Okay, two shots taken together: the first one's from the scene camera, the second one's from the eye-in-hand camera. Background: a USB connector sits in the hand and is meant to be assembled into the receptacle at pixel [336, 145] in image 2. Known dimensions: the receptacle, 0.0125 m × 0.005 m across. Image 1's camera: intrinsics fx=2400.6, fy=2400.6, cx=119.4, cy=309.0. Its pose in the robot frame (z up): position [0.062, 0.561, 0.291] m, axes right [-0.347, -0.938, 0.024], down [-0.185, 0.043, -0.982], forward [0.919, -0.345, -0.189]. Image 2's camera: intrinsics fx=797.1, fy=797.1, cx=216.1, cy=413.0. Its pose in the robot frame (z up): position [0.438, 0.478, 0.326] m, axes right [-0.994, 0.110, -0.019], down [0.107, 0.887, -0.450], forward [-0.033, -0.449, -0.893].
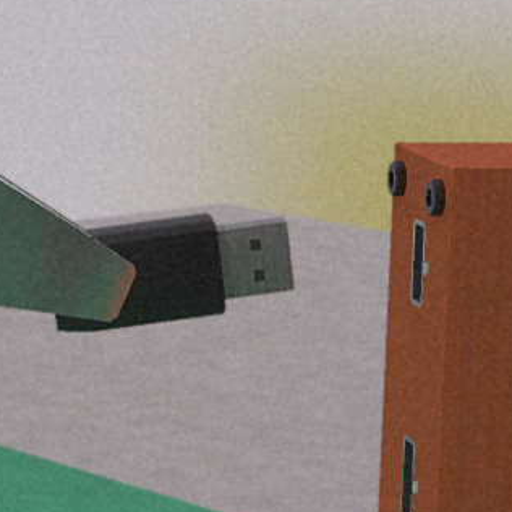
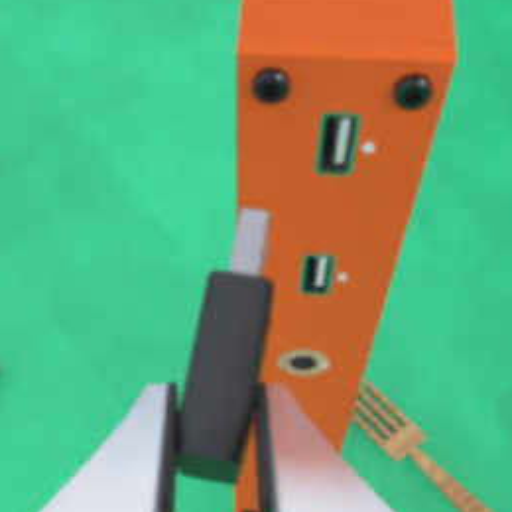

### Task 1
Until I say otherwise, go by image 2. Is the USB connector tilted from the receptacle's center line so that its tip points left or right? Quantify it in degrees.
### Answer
right, 7°
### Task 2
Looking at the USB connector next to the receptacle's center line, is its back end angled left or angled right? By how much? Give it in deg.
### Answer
left, 7°
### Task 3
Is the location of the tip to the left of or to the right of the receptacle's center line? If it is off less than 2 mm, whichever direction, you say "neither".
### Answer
left
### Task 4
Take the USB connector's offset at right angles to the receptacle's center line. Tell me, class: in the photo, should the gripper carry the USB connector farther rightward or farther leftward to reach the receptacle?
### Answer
It should carry it farther rightward.
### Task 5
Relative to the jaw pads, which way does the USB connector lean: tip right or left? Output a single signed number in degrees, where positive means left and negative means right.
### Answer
-11
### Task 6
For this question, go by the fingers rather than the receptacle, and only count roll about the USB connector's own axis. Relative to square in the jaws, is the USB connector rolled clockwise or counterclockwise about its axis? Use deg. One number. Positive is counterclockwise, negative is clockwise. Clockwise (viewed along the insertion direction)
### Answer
1
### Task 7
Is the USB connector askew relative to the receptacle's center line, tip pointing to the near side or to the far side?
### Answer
near side
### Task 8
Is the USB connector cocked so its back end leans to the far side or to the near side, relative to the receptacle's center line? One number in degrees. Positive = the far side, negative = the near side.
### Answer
9
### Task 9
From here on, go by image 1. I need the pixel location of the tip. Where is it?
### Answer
[289, 253]
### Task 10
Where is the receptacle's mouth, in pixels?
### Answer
[418, 263]
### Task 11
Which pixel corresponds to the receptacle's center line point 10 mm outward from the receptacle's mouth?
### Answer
[359, 263]
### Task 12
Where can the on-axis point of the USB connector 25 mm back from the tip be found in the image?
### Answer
[142, 273]
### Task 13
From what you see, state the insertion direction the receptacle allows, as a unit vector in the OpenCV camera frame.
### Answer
[0.99, -0.01, 0.16]
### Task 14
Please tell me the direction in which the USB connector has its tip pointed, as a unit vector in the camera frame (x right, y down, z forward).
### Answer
[0.99, -0.14, 0.03]
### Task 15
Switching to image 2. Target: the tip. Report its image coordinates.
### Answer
[254, 229]
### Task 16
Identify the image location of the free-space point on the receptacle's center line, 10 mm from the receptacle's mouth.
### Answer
[336, 190]
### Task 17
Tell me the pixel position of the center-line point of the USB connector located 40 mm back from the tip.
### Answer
[207, 467]
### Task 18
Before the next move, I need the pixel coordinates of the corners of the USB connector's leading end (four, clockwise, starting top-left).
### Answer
[241, 206], [270, 211], [267, 250], [240, 246]
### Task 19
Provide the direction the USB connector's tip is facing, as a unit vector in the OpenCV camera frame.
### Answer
[0.19, -0.94, 0.30]
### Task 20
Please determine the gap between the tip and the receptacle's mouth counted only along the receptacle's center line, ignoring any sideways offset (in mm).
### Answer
18.6 mm
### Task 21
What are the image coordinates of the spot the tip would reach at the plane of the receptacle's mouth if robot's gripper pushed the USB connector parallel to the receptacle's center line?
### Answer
[261, 143]
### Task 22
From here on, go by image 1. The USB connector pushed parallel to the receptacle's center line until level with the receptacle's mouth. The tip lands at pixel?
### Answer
[396, 252]
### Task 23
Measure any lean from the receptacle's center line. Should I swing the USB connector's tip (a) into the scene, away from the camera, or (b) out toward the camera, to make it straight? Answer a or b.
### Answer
a
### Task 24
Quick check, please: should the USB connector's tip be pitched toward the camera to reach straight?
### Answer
No
